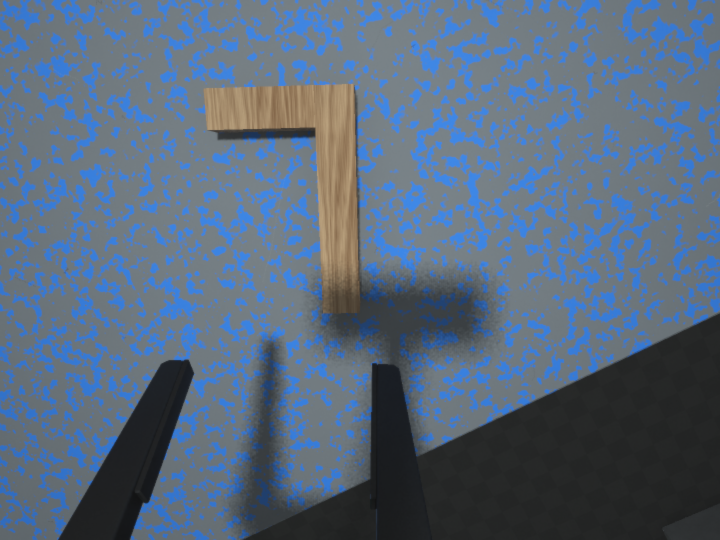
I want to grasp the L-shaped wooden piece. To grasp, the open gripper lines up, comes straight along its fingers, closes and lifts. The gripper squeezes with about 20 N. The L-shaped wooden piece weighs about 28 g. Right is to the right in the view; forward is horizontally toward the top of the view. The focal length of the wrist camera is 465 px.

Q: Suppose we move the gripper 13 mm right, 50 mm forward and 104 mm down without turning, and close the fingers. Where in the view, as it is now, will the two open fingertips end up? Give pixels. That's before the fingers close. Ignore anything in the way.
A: (291, 182) and (399, 183)

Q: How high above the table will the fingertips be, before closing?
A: 14 mm

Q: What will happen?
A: It's held firmly, and lifts cleanly.

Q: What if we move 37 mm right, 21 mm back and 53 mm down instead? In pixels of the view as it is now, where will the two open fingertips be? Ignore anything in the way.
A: (335, 361) and (463, 364)

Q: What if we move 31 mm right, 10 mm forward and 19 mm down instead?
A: (306, 312) and (468, 314)
